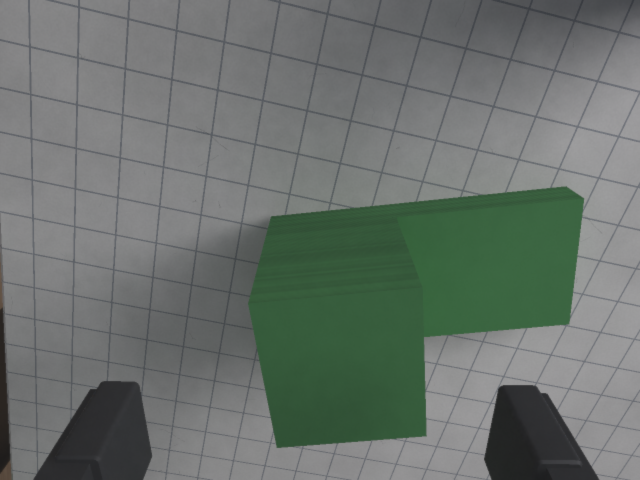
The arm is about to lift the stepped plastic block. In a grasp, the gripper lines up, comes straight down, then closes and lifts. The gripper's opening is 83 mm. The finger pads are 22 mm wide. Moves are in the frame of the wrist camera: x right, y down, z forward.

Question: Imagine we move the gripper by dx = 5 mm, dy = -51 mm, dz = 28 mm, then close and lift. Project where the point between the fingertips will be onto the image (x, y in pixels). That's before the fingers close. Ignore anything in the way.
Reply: [334, 216]

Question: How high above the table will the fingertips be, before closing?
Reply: 43 mm

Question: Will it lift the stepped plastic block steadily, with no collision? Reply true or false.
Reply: false
